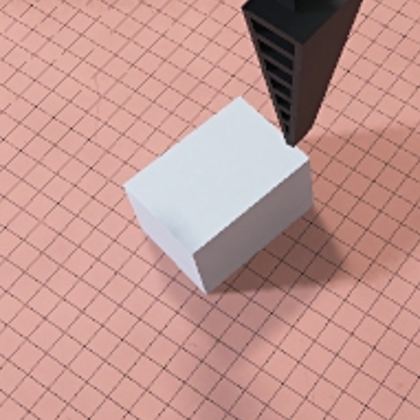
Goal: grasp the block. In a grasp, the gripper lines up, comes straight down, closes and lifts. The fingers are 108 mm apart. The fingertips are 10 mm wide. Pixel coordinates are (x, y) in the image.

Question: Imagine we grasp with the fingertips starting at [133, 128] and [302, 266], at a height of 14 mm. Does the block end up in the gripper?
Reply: Yes
